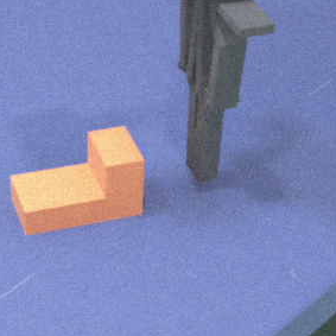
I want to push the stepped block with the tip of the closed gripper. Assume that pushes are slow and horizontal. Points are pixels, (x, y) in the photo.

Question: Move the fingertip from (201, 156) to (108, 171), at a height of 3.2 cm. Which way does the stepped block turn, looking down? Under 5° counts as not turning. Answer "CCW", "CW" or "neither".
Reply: CW
